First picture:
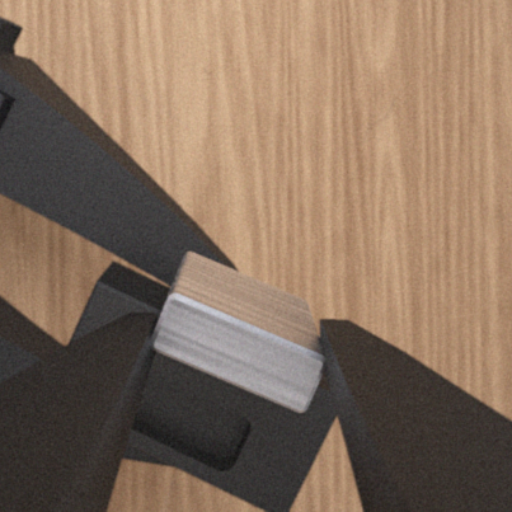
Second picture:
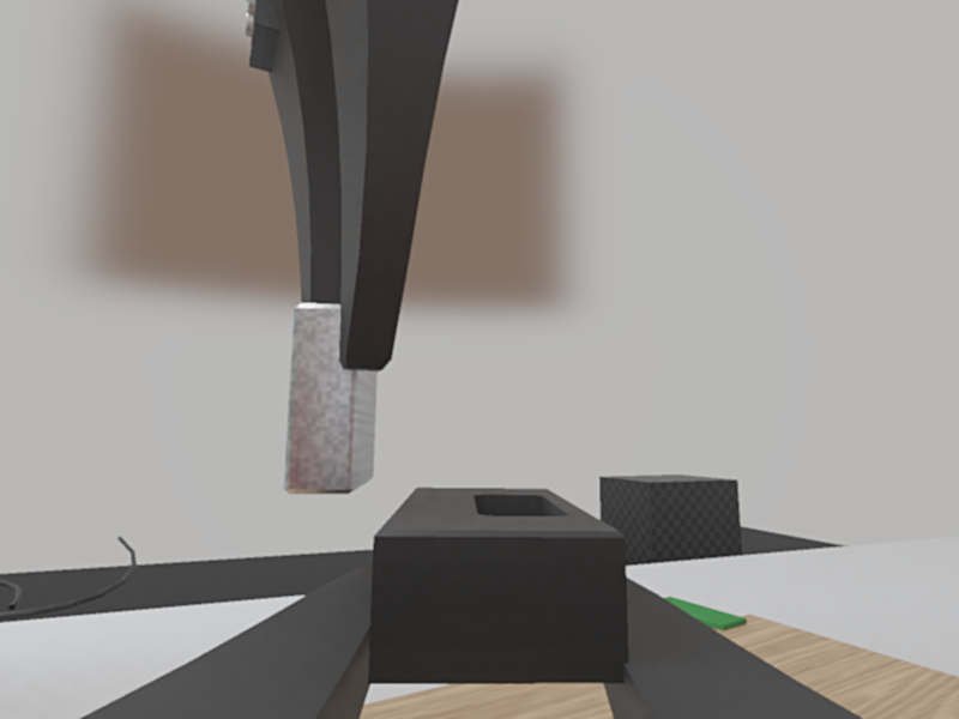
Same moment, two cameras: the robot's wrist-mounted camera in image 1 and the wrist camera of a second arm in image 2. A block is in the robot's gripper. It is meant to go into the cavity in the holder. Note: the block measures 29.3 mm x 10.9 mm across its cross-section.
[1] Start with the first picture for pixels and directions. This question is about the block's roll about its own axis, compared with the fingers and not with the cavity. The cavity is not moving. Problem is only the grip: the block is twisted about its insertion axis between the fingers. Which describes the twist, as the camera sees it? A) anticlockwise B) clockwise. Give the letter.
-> B
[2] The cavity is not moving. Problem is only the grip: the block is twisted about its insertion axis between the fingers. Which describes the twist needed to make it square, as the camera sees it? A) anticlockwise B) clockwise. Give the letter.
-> A
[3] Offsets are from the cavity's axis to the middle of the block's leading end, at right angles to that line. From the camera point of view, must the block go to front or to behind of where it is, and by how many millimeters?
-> To behind, 30.9 mm
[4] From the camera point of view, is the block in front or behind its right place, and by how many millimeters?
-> In front, 30.9 mm
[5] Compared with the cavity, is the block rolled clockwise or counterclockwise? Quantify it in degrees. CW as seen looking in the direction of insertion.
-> 2° counterclockwise
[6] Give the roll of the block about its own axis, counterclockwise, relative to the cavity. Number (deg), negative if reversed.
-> 2
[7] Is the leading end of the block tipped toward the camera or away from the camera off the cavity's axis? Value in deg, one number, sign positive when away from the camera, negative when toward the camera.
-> 0
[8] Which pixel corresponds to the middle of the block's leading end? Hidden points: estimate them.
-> [238, 296]
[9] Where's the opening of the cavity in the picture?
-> [177, 417]
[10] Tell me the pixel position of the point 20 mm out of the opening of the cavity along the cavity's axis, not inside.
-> [166, 471]
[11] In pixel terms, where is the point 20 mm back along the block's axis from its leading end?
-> [237, 331]
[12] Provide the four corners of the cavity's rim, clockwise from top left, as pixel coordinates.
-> [125, 359], [255, 421], [228, 476], [100, 413]
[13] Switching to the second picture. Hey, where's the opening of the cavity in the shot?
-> [514, 503]
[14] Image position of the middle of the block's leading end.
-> [334, 486]
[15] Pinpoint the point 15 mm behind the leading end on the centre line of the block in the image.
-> [338, 403]
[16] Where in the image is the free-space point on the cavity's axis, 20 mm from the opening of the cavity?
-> [514, 393]
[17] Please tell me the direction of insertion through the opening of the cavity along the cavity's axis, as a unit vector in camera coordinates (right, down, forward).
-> [-0.01, 0.99, -0.14]
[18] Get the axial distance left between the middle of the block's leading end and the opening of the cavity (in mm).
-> 2.7
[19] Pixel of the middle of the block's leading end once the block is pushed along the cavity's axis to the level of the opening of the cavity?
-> [333, 502]
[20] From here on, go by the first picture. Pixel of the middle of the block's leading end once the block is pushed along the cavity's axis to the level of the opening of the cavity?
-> [238, 292]
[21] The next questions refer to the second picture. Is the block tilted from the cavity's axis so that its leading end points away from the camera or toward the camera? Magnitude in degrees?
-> 0°
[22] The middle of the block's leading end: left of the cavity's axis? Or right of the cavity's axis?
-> left
